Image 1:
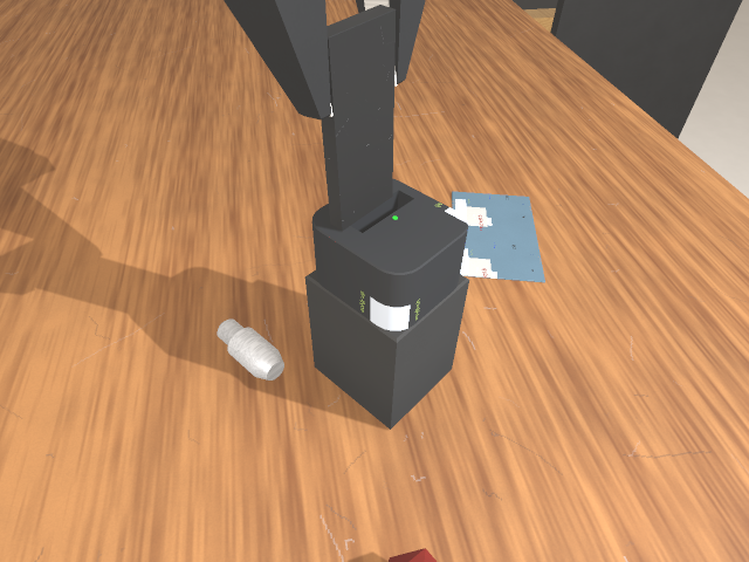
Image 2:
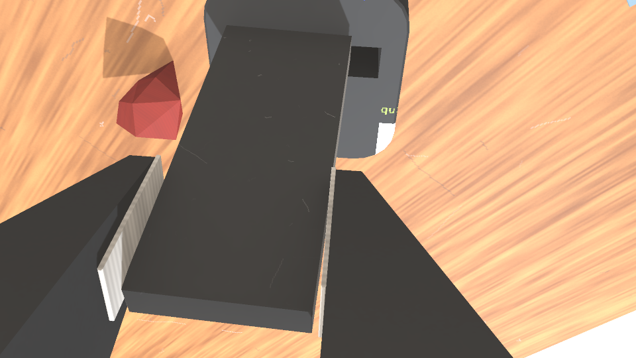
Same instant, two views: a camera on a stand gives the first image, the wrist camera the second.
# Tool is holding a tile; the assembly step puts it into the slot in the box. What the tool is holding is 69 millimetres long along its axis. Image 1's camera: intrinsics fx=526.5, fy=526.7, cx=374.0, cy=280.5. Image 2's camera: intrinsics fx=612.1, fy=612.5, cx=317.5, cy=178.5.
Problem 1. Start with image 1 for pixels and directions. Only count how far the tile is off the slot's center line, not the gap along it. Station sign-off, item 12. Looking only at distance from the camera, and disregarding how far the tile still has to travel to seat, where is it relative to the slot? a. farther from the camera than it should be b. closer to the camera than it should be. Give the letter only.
b
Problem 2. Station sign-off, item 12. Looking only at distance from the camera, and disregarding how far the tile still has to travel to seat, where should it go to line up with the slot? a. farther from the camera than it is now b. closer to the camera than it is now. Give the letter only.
a
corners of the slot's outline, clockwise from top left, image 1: (346, 223), (398, 190), (414, 198), (362, 233)
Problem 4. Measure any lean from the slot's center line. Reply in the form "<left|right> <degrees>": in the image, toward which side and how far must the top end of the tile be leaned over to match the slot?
right 2
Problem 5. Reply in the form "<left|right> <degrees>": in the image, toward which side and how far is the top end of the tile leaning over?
left 2
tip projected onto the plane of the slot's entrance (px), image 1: (362, 211)
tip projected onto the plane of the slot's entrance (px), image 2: (289, 40)
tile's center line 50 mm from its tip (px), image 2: (243, 212)
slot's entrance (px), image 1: (381, 210)
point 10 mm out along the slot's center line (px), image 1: (382, 188)
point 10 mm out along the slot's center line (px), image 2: (310, 86)
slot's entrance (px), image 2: (314, 59)
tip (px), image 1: (362, 210)
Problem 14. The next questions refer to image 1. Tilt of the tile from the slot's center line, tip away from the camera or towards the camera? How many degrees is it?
away, 2°
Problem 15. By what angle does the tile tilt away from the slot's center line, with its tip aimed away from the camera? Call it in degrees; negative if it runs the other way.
2
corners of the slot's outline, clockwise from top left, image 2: (248, 39), (381, 47), (378, 78), (250, 70)
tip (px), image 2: (289, 42)
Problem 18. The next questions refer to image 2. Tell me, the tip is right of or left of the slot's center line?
left
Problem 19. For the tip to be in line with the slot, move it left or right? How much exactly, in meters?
right, 0.0063 m
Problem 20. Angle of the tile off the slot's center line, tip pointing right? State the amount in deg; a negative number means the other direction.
2
